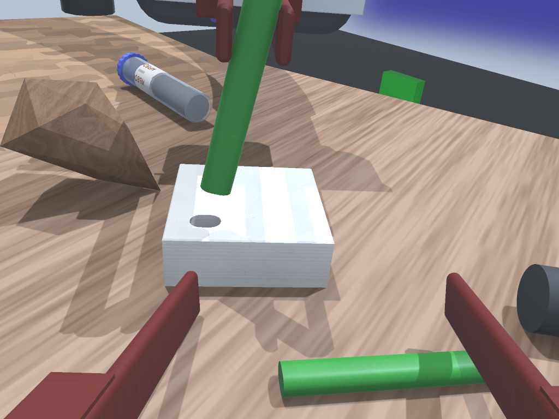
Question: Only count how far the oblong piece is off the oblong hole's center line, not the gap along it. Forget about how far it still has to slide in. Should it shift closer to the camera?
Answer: No

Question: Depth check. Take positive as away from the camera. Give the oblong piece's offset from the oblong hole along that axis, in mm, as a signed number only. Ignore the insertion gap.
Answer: -4.8

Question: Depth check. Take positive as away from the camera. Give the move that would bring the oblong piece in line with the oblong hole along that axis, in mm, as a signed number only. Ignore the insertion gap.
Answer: +4.8

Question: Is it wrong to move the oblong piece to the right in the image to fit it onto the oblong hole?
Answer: Yes

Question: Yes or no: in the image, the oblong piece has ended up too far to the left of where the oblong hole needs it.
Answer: No

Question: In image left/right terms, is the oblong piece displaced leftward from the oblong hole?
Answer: No

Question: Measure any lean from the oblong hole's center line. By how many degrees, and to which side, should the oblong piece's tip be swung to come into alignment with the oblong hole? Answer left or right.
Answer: 12 degrees, right
